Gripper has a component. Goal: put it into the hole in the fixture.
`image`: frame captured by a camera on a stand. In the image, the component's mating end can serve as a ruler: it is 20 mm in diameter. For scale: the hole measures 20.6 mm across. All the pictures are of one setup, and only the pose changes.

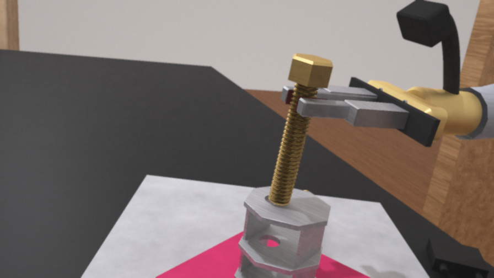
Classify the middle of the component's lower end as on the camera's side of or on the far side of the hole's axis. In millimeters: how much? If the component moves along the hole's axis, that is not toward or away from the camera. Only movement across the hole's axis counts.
5.2 mm to the camera's side
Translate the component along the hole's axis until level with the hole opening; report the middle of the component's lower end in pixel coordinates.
[278, 202]

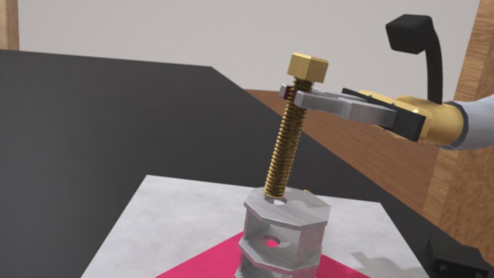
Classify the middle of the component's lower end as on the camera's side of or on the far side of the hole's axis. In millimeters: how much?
7.5 mm to the far side
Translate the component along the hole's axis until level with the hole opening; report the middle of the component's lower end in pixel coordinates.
[272, 195]

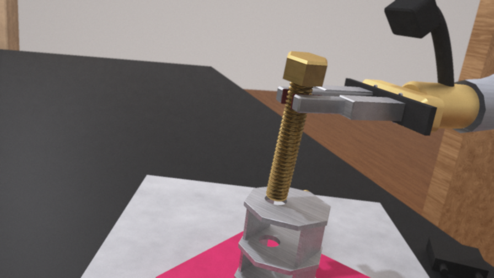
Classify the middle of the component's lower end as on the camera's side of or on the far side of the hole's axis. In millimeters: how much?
0.0 mm
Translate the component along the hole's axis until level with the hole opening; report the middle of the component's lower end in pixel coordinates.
[275, 199]

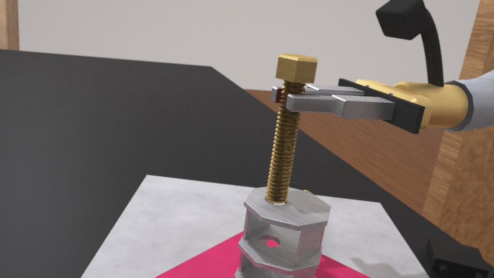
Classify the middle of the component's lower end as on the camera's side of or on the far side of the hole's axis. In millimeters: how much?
0.0 mm
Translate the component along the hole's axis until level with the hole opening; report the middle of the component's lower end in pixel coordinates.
[275, 199]
